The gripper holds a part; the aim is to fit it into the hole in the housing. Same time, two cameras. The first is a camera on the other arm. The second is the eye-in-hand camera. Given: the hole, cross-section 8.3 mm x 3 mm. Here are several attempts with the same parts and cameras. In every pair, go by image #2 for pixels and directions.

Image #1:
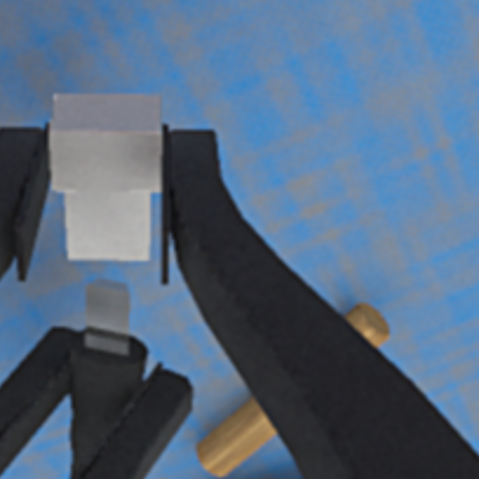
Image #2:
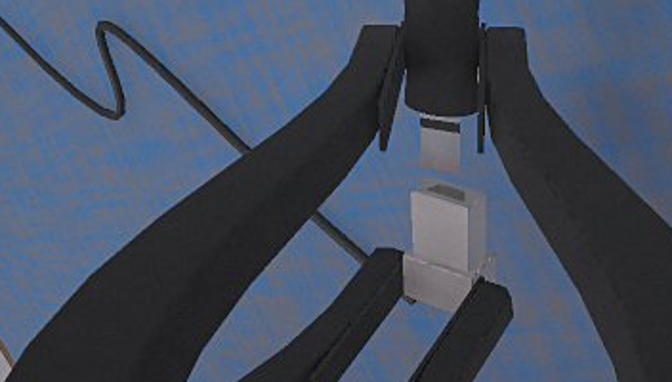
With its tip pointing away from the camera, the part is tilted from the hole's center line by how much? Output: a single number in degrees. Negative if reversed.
3.2
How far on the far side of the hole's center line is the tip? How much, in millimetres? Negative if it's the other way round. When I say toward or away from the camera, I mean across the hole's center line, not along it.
-1.5
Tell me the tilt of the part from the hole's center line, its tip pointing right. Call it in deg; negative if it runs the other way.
-0.5
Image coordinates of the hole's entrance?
[448, 191]
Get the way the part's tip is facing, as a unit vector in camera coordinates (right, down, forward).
[0.00, 0.89, 0.45]

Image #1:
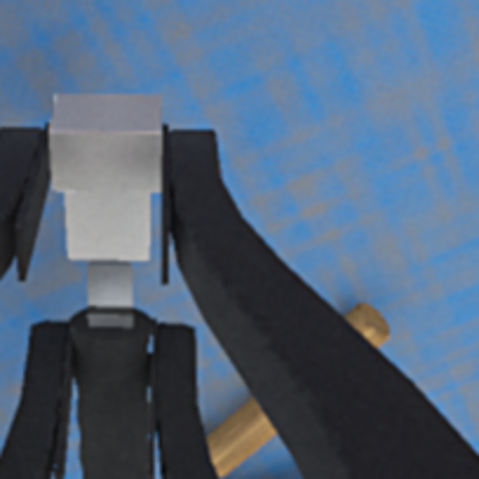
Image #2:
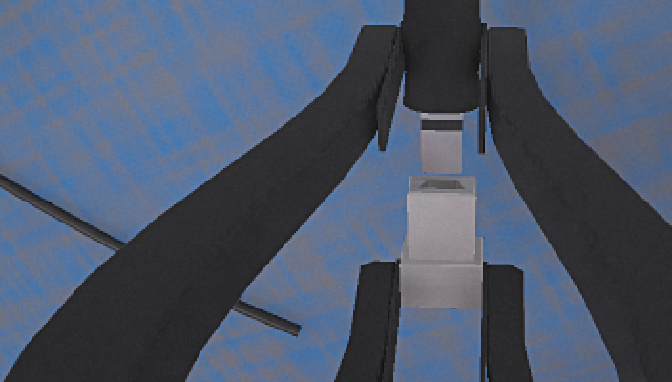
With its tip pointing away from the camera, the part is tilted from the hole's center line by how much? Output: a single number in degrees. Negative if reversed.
0.0
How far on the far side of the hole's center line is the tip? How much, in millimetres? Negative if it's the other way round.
0.0
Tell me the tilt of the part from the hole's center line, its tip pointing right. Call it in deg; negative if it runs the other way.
0.0
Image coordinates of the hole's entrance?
[442, 184]
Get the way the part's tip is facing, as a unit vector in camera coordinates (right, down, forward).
[0.00, 0.92, 0.38]

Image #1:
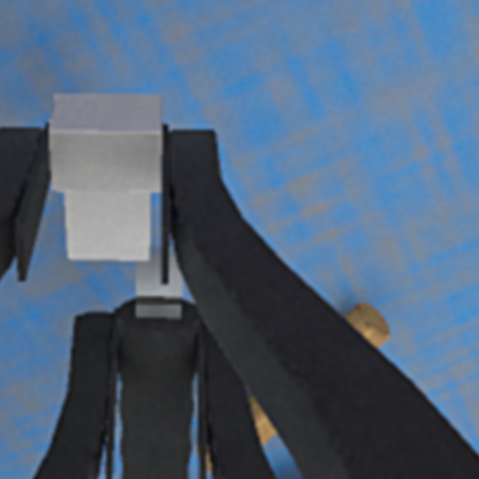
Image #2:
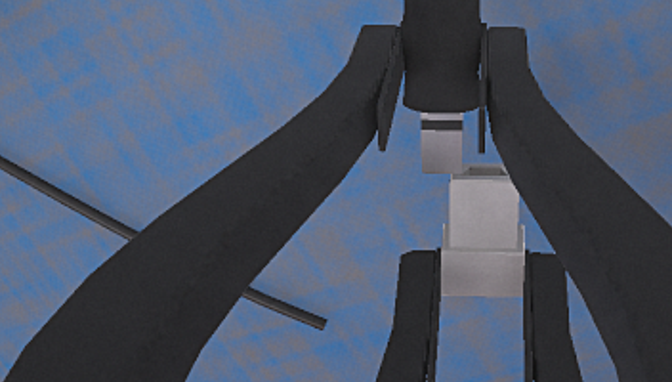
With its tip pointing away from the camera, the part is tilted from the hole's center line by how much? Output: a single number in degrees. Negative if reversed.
0.0
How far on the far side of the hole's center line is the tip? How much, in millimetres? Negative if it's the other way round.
-0.2
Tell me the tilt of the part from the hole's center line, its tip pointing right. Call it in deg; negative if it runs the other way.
0.0
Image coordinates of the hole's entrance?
[484, 171]
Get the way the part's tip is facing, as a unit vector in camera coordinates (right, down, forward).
[0.00, 0.92, 0.38]

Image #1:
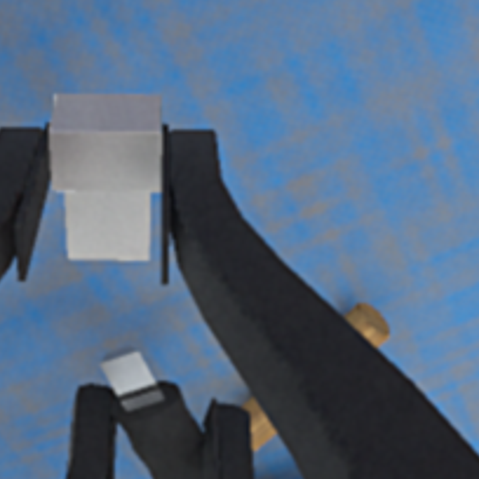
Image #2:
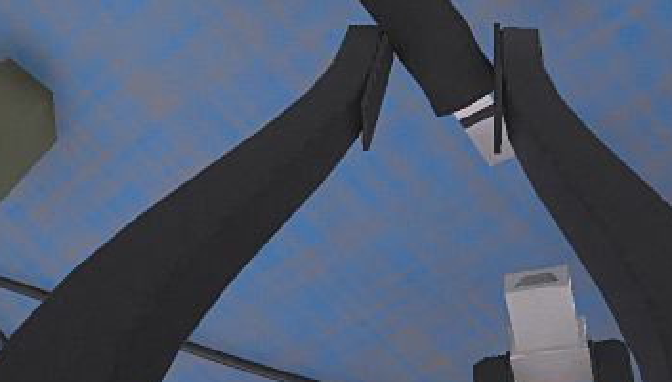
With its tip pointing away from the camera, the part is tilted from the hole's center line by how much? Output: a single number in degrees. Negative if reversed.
-2.5
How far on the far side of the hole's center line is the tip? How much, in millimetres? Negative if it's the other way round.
2.2
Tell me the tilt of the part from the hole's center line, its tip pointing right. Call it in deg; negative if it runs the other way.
20.1
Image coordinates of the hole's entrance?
[536, 279]
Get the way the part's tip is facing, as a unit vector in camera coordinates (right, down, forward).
[0.53, 0.80, 0.28]

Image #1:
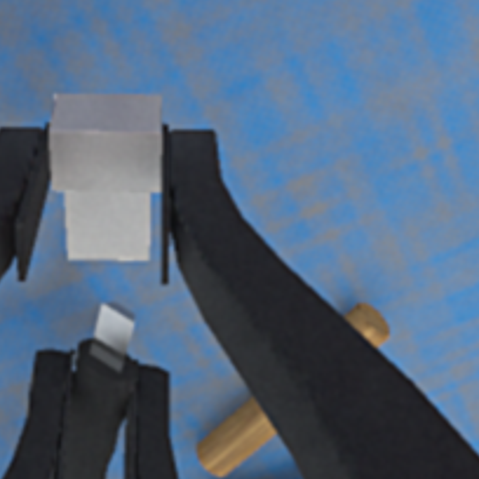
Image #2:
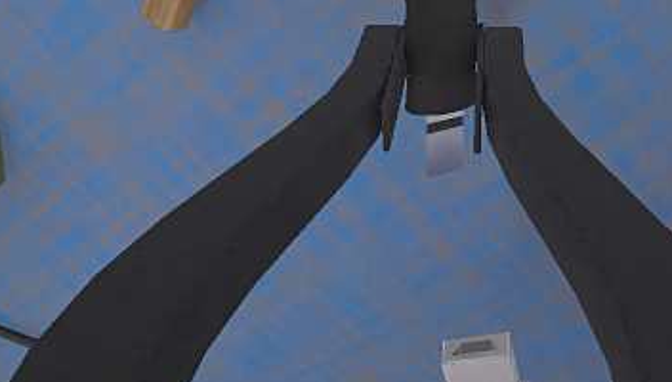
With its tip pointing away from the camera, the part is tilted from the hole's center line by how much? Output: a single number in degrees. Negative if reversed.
2.5
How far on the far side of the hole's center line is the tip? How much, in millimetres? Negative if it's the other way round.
15.0
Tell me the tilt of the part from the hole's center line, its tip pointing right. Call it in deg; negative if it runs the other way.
-11.3
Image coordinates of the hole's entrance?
[475, 347]
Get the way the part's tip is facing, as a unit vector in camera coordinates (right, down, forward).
[0.00, 0.92, 0.38]

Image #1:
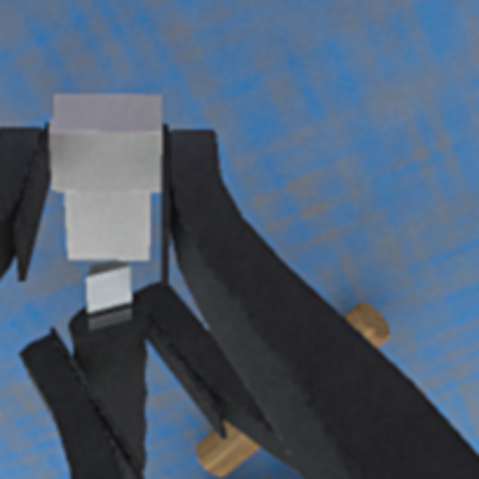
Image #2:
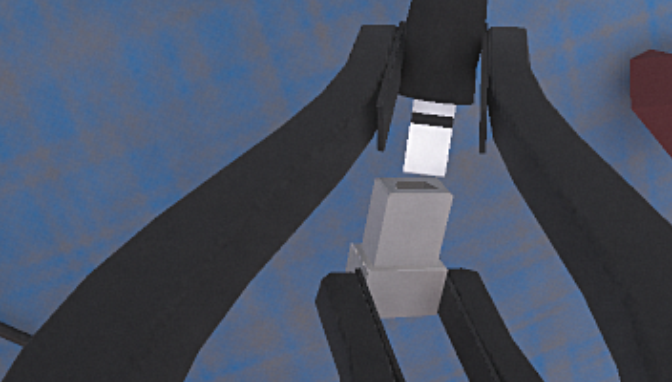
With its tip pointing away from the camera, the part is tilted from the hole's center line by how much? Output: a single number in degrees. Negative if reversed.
-7.0
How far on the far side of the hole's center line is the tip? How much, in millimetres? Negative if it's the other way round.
-0.8
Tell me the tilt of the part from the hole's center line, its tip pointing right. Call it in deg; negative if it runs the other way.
3.7
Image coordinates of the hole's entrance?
[414, 185]
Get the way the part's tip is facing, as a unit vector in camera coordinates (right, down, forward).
[-0.15, 0.98, 0.14]
